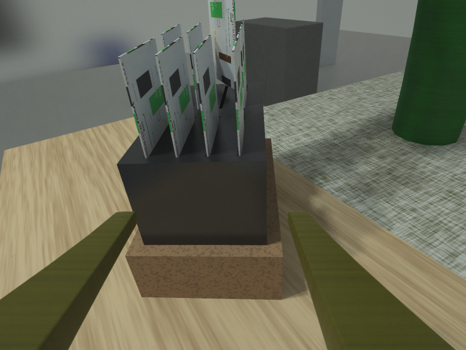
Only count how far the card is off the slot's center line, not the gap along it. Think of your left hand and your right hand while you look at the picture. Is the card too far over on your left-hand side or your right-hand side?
It's too far over on the right-hand side.
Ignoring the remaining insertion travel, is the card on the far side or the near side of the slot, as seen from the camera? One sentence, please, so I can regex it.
It is on the far side.
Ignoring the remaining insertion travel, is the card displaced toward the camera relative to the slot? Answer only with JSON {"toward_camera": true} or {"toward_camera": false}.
{"toward_camera": false}
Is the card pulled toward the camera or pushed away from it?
pushed
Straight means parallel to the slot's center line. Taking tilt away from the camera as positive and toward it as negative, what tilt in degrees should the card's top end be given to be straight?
-2°
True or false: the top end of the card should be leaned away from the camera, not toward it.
False
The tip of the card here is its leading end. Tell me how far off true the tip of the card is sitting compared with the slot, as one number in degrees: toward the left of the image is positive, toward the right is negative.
2°
